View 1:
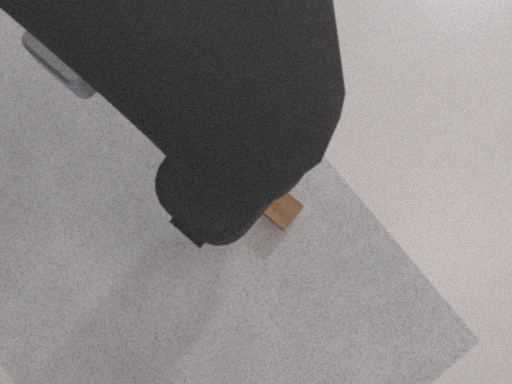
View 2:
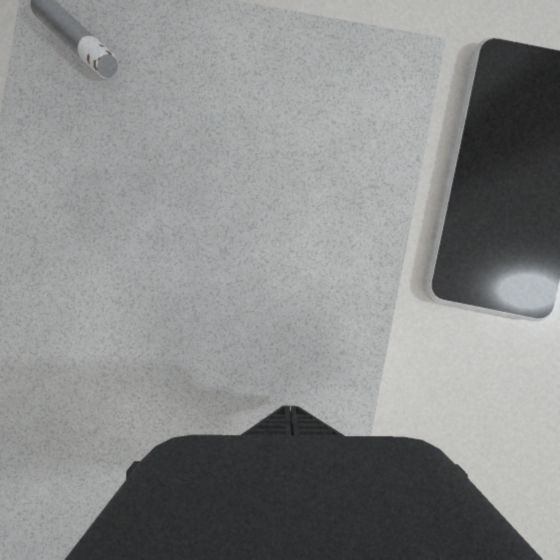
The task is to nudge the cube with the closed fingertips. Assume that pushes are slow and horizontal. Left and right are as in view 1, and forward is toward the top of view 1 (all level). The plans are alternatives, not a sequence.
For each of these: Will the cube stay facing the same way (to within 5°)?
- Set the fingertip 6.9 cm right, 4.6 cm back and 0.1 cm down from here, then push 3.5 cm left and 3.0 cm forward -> No.
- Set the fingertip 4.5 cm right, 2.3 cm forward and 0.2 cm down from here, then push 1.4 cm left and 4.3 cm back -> No.
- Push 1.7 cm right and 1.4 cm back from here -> Yes.
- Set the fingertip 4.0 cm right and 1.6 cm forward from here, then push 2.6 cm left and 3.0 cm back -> No.
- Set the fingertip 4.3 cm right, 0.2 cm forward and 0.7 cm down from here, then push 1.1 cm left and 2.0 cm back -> No.
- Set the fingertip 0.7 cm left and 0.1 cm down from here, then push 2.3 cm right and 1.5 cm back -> Yes.
